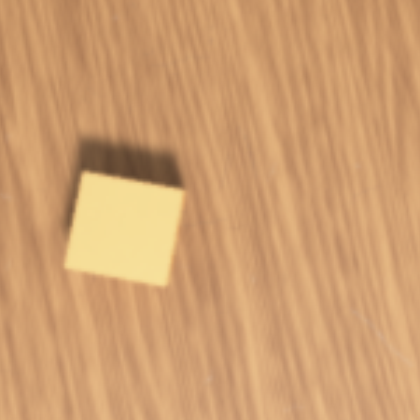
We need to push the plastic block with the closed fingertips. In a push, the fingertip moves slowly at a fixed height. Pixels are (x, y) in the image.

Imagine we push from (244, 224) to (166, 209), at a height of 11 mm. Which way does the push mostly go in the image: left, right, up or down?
left

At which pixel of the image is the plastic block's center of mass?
(127, 228)

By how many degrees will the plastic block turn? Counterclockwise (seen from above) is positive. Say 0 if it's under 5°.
23
